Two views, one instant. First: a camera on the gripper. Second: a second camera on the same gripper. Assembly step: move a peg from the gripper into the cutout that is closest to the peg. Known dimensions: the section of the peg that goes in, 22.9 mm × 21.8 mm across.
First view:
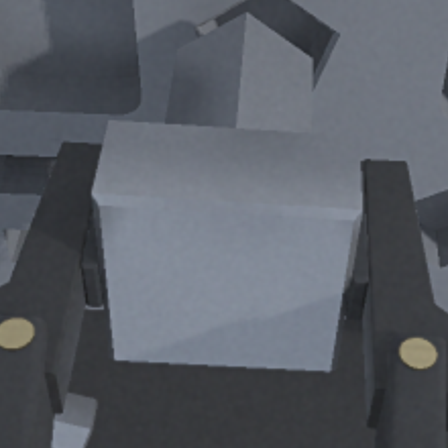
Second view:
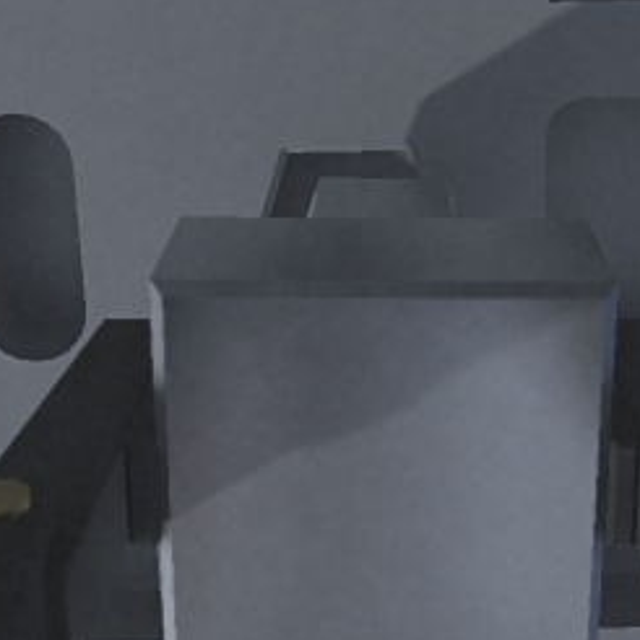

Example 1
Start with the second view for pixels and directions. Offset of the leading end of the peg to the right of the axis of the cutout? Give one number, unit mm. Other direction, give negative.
4

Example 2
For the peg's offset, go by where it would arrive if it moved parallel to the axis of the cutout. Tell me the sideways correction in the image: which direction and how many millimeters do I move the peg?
Left, 4 mm

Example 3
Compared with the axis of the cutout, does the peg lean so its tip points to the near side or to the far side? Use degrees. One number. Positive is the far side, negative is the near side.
0

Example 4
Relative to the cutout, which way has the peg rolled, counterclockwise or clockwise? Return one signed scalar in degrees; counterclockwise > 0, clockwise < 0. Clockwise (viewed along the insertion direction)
-2

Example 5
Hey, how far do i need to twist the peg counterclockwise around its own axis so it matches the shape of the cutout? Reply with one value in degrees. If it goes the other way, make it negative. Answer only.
2

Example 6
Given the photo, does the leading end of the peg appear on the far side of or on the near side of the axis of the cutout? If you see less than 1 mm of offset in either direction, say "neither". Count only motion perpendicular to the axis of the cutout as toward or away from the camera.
neither

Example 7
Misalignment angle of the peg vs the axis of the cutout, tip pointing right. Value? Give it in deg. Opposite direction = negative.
0
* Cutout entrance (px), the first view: (266, 50)
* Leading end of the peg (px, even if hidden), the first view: (244, 67)
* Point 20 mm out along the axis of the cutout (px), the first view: (262, 122)
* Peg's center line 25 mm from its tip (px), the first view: (236, 163)
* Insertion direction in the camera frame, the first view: [0.01, -0.71, 0.70]
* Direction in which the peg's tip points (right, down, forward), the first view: [0.01, -0.71, 0.70]
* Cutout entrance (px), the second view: (352, 233)
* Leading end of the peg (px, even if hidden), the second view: (382, 256)
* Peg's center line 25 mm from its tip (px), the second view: (382, 346)
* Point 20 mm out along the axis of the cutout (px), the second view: (347, 296)
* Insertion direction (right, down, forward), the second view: [0.00, -0.25, 0.97]
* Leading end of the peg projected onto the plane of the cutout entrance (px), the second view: (382, 238)
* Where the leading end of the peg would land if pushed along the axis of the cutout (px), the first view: (246, 46)
